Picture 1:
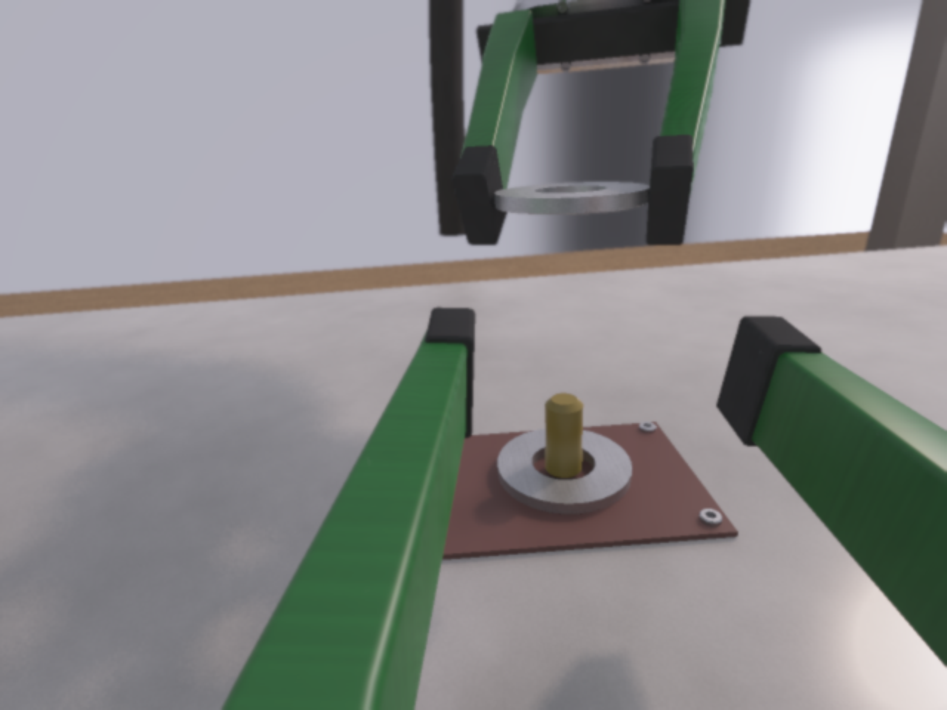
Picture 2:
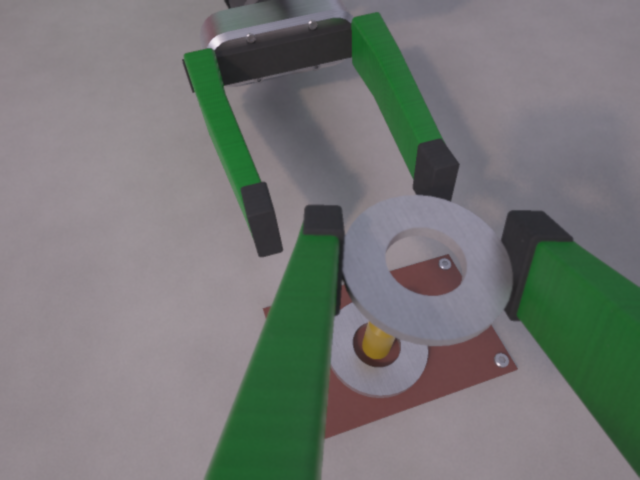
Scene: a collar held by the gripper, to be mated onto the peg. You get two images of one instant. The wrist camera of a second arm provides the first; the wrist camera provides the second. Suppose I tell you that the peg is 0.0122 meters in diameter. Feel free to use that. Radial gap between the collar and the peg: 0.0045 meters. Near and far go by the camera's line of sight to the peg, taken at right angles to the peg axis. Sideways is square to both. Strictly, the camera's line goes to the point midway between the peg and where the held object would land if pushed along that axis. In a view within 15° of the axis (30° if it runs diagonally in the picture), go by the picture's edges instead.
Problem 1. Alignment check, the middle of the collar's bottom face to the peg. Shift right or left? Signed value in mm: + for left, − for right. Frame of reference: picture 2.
4.9

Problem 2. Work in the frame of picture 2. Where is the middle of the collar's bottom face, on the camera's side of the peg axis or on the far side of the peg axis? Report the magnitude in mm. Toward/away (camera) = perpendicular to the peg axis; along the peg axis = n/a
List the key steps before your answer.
Picture 2: bottom at (422, 268), peg at (384, 321)
Picture 1: bottom at (570, 204), peg at (564, 398)
Let g be the gap along the axis, d the offset away from picture 2's camera, and s the offset to the right in picture 2
s ≈ 4.9 mm
In picture 2 it looks 16.9 mm out along the axis: 0.44 g + 0.9 d - 0.03 s = 16.9
In picture 1 it looks 57.5 mm out along the axis: 0.89 g - 0.39 d + 0.24 s = 57.5
Solving: g = 59.0 mm, d = -9.9 mm
Final answer: camera's side, 9.9 mm
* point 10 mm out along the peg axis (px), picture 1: (564, 370)
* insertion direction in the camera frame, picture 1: [0.05, 0.92, 0.38]
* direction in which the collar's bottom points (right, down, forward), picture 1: [0.05, 0.92, 0.38]
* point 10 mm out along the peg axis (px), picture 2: (388, 309)
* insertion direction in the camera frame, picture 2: [-0.01, 0.56, 0.83]
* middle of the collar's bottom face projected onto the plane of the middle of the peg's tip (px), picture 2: (388, 348)
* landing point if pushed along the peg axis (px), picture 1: (567, 383)

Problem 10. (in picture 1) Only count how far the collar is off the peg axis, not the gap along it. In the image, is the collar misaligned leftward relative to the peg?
No

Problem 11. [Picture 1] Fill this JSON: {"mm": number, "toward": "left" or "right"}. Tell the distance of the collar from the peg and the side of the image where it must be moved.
{"mm": 1.0, "toward": "left"}
